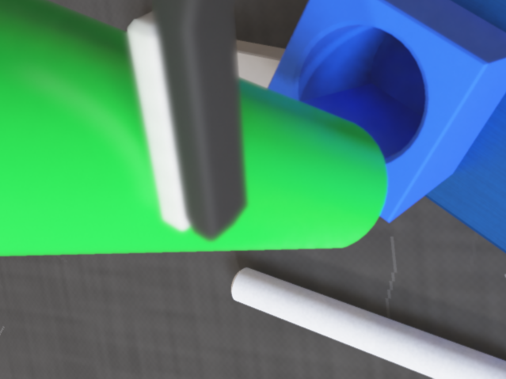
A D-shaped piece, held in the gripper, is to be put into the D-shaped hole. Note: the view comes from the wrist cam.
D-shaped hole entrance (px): [356, 95]
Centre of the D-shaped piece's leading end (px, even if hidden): [327, 183]
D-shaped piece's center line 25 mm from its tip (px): [230, 166]
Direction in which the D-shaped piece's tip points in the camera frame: [0.46, 0.13, 0.88]
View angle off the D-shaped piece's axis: 26.0°
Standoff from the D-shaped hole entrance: 11 mm
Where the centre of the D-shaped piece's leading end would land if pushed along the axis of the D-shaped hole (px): [358, 167]
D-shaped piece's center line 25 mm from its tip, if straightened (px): [226, 236]

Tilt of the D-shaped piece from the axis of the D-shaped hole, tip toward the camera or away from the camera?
Away

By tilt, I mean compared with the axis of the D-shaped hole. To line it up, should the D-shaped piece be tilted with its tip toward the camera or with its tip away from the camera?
Tilt it 7.8° with its tip toward the camera.

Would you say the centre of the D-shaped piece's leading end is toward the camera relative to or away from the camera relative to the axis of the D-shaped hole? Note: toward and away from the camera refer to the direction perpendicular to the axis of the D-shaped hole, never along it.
Away

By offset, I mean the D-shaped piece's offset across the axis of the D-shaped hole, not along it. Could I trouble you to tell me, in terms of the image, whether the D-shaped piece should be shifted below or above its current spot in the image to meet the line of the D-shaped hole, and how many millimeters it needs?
Above, 11 mm

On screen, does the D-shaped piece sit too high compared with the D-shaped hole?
No

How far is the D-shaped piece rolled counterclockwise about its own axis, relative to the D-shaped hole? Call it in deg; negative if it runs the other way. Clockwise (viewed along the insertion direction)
-0.8

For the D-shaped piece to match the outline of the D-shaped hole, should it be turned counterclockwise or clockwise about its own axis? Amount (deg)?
Counterclockwise, 0.8°
